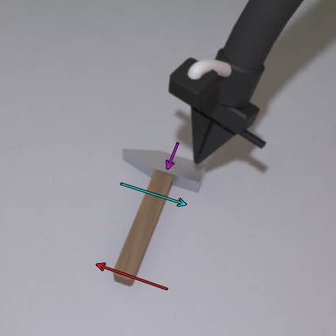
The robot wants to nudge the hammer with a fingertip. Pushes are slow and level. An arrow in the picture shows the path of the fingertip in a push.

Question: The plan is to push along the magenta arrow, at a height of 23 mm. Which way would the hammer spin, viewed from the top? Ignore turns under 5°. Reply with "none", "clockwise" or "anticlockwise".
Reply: none
